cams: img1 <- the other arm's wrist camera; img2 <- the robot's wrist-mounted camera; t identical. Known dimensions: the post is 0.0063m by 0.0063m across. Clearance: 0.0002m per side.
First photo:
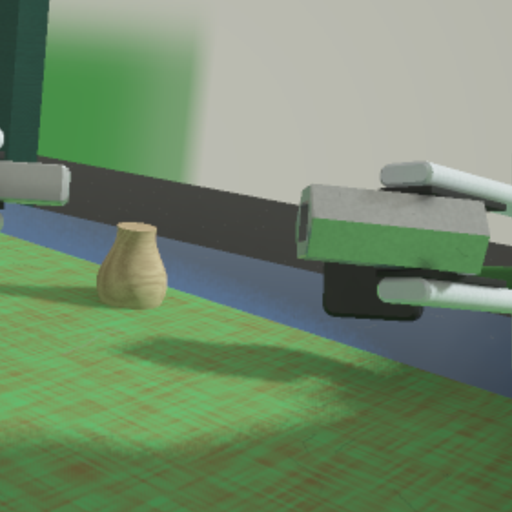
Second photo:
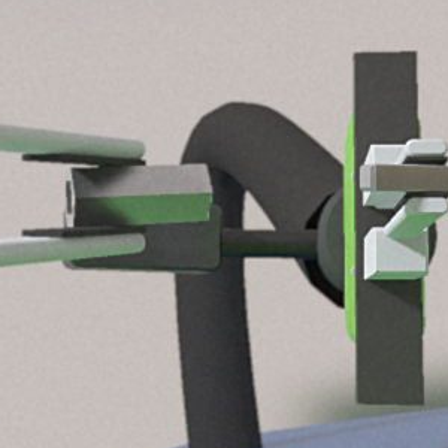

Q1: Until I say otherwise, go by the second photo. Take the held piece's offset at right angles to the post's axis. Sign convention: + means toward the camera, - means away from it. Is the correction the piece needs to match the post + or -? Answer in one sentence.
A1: The correction is +.
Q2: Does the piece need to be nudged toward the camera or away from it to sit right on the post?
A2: Toward it
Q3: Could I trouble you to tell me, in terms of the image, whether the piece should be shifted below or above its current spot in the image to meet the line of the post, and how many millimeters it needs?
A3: Above, 3.7 mm
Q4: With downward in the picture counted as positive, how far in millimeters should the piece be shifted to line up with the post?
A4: -3.7 mm
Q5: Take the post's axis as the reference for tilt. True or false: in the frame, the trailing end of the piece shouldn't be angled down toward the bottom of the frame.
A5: True
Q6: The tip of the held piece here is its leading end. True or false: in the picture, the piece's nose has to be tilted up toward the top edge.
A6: False
